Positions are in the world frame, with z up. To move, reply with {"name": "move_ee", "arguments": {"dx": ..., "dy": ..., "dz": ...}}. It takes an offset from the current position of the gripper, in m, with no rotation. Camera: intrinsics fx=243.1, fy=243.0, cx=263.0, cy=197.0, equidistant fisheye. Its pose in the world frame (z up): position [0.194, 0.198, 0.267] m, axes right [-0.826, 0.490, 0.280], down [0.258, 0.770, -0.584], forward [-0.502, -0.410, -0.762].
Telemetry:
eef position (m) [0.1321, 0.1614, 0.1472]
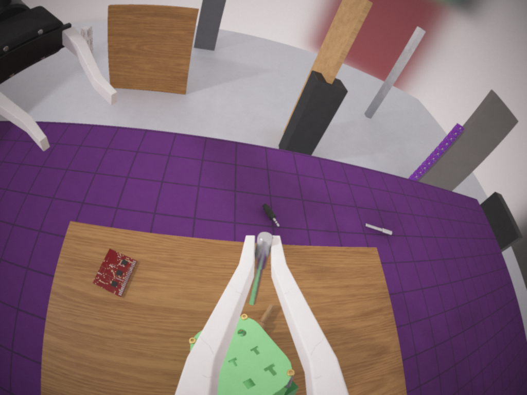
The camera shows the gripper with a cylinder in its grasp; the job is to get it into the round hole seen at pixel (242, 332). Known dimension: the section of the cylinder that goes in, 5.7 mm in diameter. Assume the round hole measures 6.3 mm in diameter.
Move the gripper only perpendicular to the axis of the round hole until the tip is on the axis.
{"name": "move_ee", "arguments": {"dx": 0.0136, "dy": 0.0067, "dz": 0.0037}}
